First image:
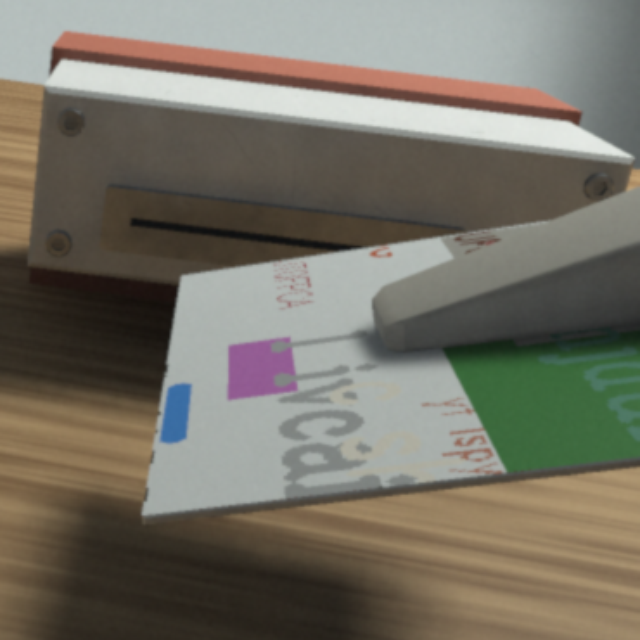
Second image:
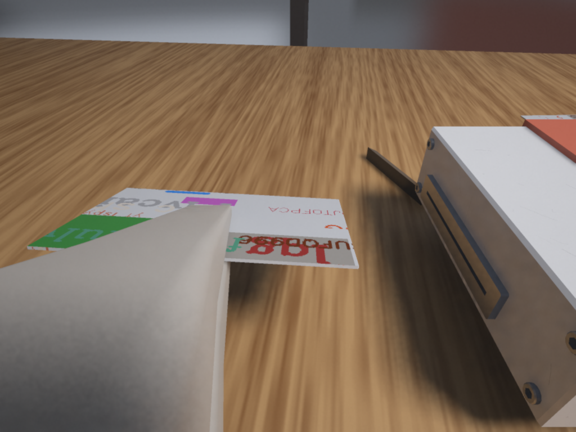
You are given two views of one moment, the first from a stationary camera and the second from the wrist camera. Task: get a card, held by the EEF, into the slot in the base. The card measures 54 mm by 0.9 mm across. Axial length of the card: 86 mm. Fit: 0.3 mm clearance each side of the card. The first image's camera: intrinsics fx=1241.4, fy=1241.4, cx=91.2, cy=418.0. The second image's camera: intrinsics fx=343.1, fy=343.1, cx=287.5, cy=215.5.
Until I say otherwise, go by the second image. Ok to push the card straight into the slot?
Not yet. Swing the card's rear end 3° toward the bottom of the picture, pivoting on its tip. Turn it 17° clockwise, as seen from its rear end. Shift the card 2.6 mm toward the bottom of the picture and 11.6 mm to the far side. Then push it straight in.
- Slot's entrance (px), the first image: x=281, y=240
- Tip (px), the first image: x=363, y=251
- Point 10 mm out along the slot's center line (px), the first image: x=286, y=255
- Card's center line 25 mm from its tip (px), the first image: x=382, y=294
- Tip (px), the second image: x=346, y=226
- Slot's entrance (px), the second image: x=451, y=234
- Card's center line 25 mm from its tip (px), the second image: x=270, y=222
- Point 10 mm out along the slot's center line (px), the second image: x=423, y=234
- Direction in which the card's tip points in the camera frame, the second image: [1.00, 0.06, -0.03]
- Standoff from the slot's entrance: 39.6 mm
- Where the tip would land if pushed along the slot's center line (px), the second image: x=467, y=226
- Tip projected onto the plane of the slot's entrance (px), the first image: x=331, y=193

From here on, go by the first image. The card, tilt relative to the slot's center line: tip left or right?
Right

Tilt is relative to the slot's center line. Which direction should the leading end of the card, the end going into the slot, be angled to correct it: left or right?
left

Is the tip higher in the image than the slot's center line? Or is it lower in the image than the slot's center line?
Higher
